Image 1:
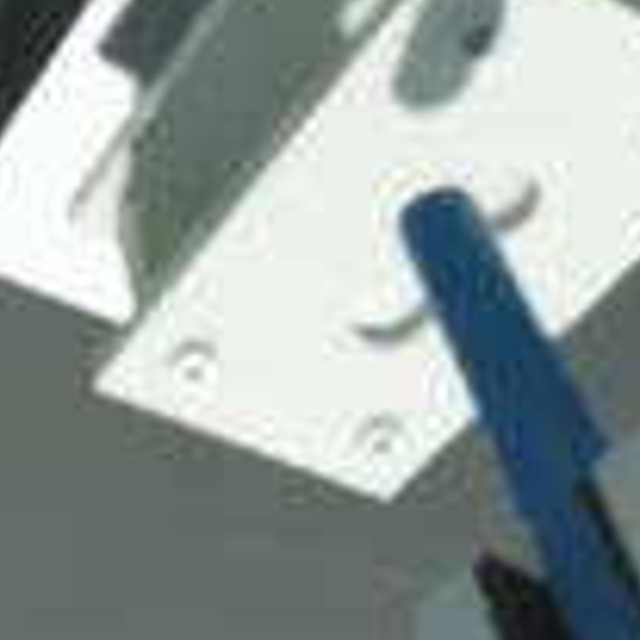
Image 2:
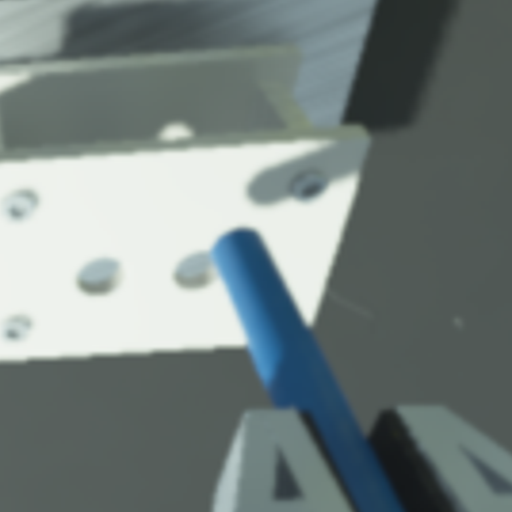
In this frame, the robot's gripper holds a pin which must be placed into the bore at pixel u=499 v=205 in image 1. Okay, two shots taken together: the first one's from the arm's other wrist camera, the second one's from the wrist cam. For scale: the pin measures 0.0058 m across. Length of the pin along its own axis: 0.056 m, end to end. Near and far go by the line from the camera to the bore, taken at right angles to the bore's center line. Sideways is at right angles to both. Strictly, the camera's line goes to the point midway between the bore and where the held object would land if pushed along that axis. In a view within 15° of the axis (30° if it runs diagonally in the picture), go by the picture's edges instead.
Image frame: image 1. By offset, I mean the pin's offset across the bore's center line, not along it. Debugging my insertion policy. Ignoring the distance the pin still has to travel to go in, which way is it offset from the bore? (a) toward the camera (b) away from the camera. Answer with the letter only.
a
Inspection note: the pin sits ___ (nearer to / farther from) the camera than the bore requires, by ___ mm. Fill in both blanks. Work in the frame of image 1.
Nearer to, 8.4 mm
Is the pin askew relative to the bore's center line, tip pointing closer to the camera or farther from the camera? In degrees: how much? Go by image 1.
1 degree closer
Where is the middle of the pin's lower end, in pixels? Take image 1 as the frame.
(436, 219)
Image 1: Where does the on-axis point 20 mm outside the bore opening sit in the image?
(601, 390)
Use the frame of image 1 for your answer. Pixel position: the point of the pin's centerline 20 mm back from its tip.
(539, 430)
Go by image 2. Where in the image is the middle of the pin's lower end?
(237, 247)
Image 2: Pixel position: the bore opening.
(199, 271)
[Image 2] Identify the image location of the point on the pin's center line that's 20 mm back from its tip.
(296, 376)
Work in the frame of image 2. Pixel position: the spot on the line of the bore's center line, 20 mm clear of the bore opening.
(248, 385)
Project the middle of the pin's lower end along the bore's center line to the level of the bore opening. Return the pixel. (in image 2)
(216, 206)
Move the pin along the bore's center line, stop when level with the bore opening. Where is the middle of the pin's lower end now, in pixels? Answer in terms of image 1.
(404, 152)
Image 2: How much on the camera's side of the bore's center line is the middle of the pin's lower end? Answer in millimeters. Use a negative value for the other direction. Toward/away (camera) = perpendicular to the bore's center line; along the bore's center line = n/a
8.0
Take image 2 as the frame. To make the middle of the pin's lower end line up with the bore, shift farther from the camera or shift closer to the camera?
farther
